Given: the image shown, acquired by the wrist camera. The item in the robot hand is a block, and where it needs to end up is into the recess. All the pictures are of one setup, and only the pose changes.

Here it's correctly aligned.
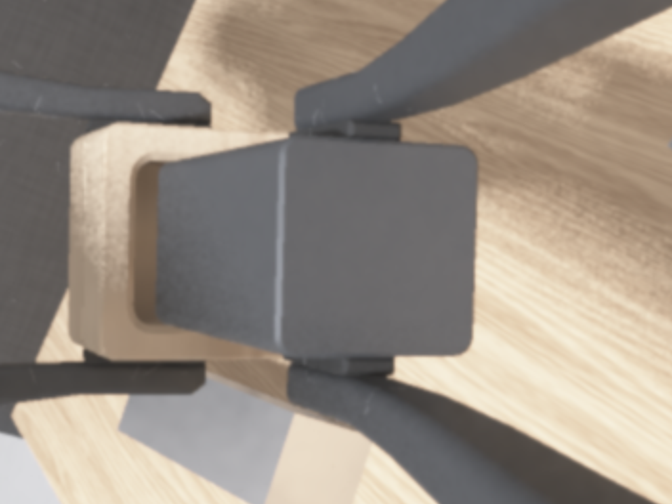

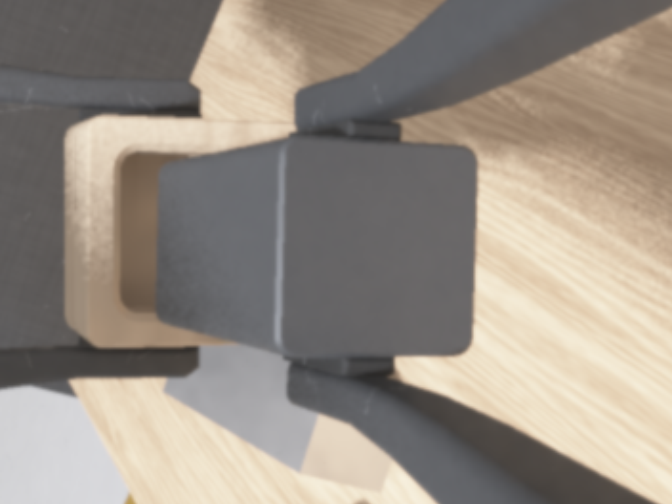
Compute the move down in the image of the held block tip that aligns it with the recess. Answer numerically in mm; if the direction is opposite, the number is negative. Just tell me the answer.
-1.2

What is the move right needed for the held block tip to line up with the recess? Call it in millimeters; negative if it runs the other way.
-1.7

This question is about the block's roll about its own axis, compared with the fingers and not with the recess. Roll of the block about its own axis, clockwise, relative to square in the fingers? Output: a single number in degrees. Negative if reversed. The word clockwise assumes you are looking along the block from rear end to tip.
0

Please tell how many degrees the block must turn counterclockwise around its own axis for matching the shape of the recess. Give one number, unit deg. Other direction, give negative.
1

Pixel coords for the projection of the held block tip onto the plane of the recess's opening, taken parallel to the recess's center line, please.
(213, 241)

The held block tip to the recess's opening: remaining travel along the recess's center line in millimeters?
Unclear from nearly end-on: probably 8 to 26 mm. A look from the side would settle it.

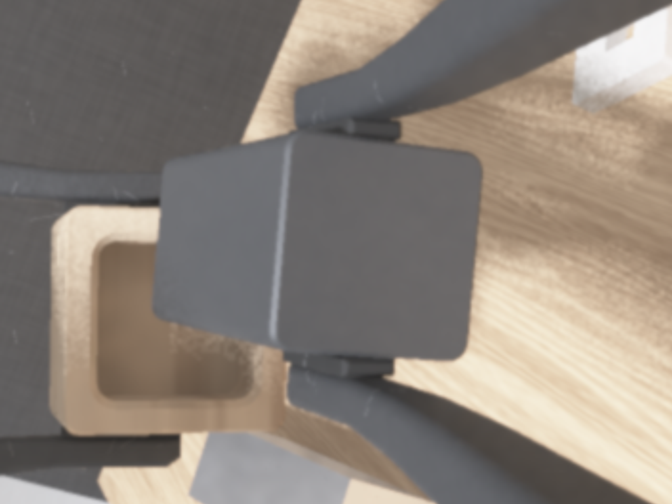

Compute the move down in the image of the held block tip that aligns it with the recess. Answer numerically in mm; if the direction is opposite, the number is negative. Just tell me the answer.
9.9

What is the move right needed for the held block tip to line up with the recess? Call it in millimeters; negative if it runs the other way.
-4.7

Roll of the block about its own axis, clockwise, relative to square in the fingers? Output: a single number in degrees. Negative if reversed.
4

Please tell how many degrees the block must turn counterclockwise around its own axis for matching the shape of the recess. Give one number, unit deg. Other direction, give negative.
4

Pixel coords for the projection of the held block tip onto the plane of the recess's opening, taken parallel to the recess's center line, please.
(212, 249)

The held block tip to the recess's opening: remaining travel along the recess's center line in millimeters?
Unclear from nearly end-on: probably 10 to 29 mm. A look from the side would settle it.

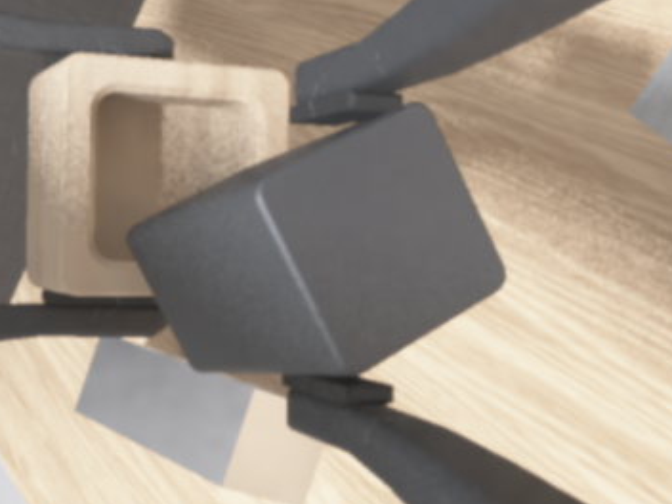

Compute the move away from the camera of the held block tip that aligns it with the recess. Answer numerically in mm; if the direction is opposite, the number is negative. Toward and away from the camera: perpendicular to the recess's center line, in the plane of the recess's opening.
-3.7

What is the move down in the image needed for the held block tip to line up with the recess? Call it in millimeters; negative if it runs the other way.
-11.7

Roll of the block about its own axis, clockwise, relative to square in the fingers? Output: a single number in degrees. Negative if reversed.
-28

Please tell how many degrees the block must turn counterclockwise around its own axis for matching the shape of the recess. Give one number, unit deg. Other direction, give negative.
-28

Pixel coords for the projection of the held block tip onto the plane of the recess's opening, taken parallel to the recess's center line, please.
(208, 267)

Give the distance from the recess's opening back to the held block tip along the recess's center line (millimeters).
7.4 mm

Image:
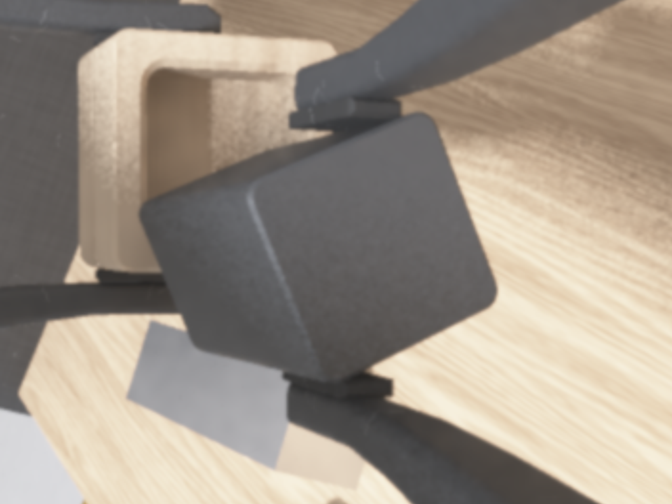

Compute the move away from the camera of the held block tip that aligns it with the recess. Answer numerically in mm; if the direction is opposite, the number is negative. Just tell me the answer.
1.6

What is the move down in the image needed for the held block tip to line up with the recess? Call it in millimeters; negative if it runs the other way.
-12.5

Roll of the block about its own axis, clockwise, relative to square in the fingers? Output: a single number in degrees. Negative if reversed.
-25

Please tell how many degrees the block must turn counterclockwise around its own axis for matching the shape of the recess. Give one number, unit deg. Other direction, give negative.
-23

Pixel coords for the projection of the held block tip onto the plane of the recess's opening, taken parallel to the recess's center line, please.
(227, 249)

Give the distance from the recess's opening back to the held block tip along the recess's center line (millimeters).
4.5 mm

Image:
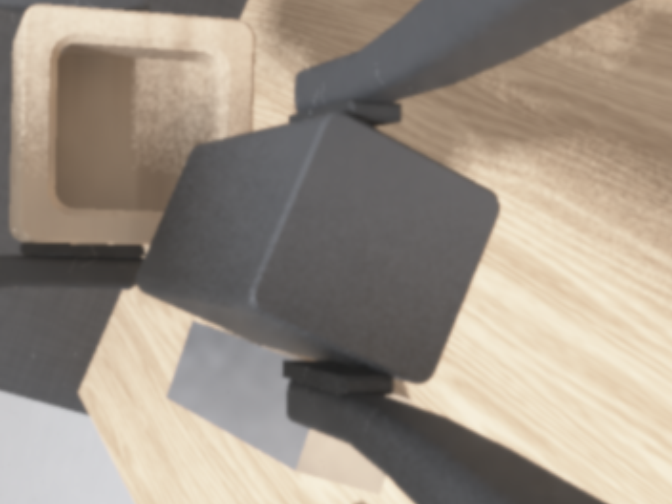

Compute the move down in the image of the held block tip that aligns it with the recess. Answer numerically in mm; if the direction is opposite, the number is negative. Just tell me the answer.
-15.6

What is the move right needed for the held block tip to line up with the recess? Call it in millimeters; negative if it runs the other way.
-10.4

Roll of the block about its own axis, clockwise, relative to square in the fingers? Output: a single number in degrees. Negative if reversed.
23

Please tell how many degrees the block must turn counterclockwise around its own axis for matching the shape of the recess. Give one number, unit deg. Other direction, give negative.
23

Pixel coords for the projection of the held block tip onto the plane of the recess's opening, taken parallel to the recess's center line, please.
(217, 245)

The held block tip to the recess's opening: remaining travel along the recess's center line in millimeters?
Unclear from nearly end-on: probably 7 to 25 mm. A look from the side would settle it.

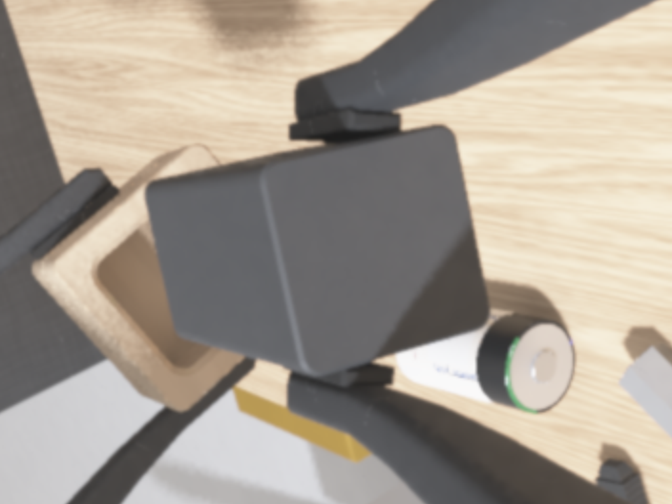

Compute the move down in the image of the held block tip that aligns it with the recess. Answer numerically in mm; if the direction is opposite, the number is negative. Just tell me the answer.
4.4

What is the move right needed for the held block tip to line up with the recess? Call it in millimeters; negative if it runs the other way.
3.6

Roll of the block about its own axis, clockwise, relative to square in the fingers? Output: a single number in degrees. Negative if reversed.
-15

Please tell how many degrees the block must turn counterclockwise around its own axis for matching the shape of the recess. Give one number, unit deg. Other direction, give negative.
27

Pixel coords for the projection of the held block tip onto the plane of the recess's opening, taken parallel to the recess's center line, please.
(167, 248)

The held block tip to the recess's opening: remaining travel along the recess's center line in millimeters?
Unclear from nearly end-on: probably 32 to 53 mm. A look from the side would settle it.
